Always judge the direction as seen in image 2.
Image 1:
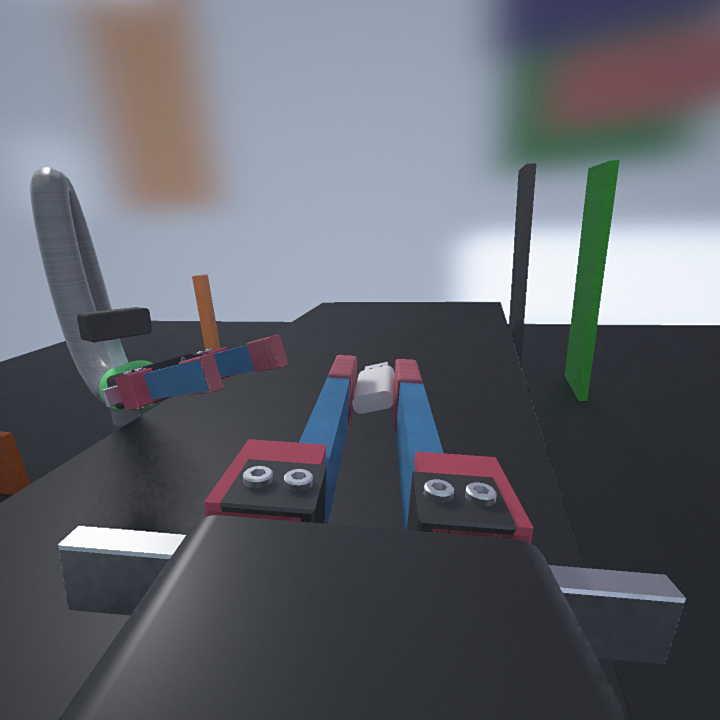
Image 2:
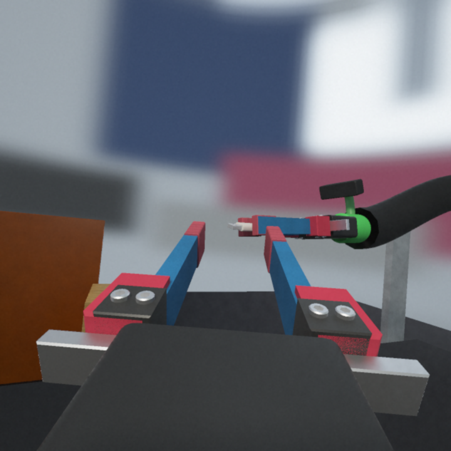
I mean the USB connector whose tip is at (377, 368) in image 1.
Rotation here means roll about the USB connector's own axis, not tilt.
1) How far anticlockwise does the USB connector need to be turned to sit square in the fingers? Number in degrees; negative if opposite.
17

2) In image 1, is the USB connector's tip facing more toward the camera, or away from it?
away

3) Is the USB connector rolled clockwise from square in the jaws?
yes

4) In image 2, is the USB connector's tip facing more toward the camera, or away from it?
toward
